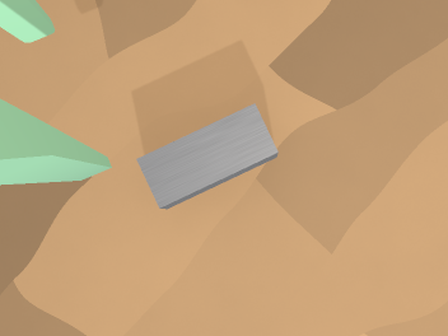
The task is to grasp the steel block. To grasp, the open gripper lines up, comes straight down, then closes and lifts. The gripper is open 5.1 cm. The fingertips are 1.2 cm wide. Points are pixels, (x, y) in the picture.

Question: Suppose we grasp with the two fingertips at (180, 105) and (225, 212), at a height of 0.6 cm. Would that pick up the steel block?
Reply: Yes
